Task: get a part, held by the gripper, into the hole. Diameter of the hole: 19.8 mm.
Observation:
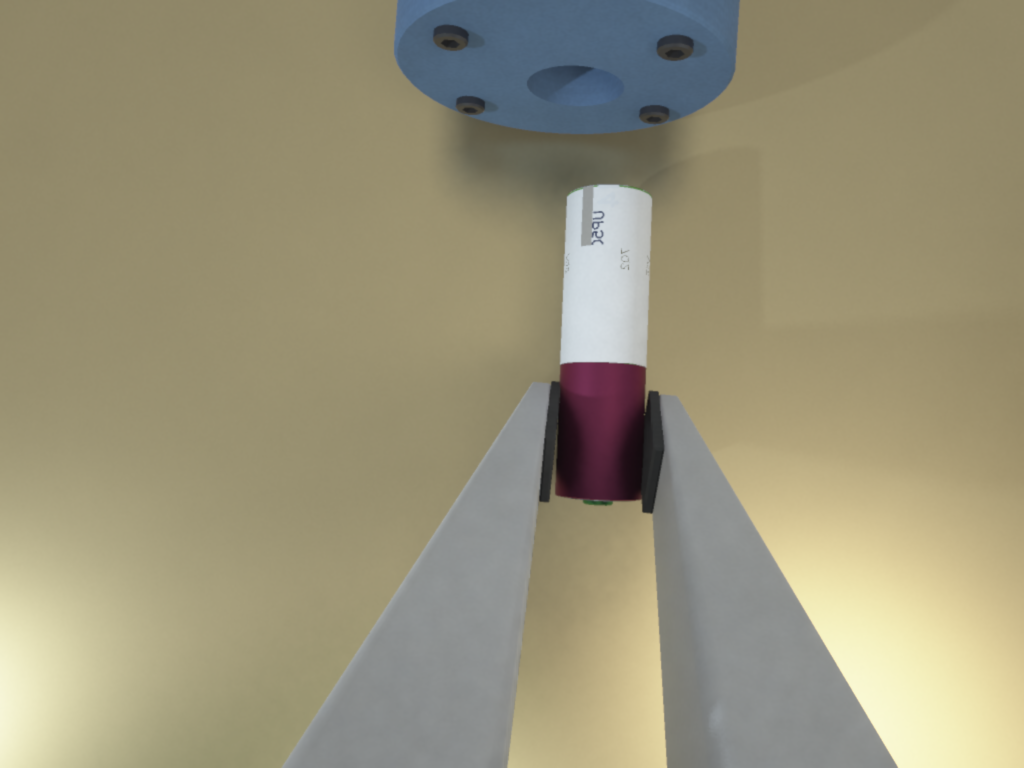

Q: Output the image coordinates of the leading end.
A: (609, 196)
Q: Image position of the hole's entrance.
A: (575, 86)
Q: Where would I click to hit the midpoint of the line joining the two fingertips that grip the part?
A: (600, 416)
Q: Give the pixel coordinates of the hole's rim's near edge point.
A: (575, 65)
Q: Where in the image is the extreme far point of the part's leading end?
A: (607, 209)
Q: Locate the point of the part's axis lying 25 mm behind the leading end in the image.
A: (605, 310)
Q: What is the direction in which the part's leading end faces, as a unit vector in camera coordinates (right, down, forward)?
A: [0.05, -1.00, 0.07]
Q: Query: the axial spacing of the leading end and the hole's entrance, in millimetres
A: 18.8
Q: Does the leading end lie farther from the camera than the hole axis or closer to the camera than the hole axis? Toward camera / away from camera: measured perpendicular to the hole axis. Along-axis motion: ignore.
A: Farther
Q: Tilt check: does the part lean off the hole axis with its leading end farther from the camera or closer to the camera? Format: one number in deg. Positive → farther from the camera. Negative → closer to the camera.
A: 2.0
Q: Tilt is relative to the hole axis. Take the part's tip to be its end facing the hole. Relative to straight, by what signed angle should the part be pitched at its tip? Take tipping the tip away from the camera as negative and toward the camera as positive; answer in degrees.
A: +2.0°
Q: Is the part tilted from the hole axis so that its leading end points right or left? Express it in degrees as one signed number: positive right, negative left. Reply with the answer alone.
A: -1.8
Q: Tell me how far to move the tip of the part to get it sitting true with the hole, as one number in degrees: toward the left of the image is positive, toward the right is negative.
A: -1.8°
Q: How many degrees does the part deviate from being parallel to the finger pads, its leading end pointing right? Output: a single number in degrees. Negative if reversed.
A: -3.2
